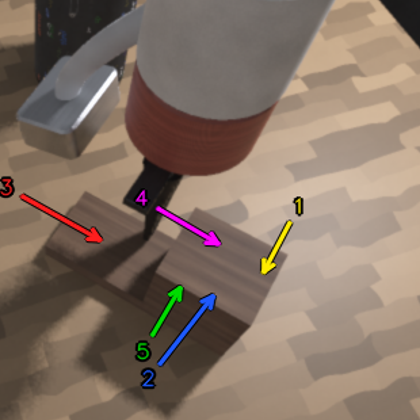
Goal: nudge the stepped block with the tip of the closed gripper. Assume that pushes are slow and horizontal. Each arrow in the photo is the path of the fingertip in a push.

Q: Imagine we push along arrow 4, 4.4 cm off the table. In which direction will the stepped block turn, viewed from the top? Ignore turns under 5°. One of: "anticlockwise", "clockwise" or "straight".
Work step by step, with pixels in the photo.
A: The push goes from [158, 208] to [217, 243].
In the photo, it goes mostly right.
The center of mass is at [186, 275]. Projected to the push's height, it's at [193, 263].
The push's line passes above the center of mass.
Pushing right, above the center of mass, turns it clockwise.
Answer: clockwise
